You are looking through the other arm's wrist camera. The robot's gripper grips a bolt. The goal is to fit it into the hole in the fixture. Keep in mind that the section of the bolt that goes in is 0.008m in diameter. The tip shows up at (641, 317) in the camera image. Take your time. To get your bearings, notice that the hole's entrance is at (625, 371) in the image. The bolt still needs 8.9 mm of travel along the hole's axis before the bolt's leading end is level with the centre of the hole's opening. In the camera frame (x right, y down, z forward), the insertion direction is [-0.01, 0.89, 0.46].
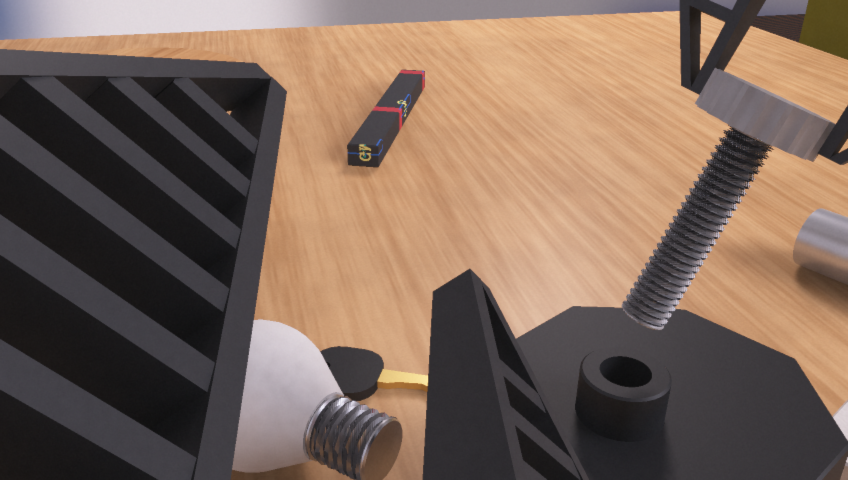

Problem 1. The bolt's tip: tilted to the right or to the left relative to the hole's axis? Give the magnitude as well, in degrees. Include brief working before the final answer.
Tip at (641, 317)
30 mm back along its center line: (737, 157)
If it were straight, that would be at (669, 147)
The difference has a component of 71.0 px to the right
At about 6.98 px/mm, that's 71.0 / 6.98 = 10.2 mm
Its rear end leans asin(10.2 / 30) = 20° that way, so its tip points to the left
Answer: 20° left
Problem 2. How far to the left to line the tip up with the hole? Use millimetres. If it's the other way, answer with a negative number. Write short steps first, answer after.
Tip at (641, 317), hole at (625, 371)
Gap along the axis ≈ 8.9 mm
Pushed straight in, it lands at (634, 360)
Its miss has a component of 7.3 px to the right
Scale that way ≈ 6.11 px/mm
Offset = 7.3 / 6.11 = 1.2 mm
Answer: +1.2
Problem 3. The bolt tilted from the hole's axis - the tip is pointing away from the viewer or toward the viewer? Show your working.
If it were straight, the bolt would be seen about 59° from end-on
It's seen about 71° from end-on
Its rear end leans 71 - 59 = 12° away from the viewer, so its tip points toward the viewer
Answer: Toward
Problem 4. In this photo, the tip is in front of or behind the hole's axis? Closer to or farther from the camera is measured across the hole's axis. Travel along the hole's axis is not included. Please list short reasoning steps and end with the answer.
Tip at (641, 317), hole at (625, 371)
Gap along the axis ≈ 8.9 mm
Pushed straight in, it lands at (634, 360)
Its miss has a component of 12.3 px away from the viewer
Scale that way ≈ 3.38 px/mm
Offset = 12.3 / 3.38 = 3.6 mm
Answer: Behind
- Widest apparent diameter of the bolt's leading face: 48 px
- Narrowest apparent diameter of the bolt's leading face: 15 px
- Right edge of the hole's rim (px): (652, 376)
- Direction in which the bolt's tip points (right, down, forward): [-0.39, 0.85, 0.36]
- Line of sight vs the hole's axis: 55°
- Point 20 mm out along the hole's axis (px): (642, 267)
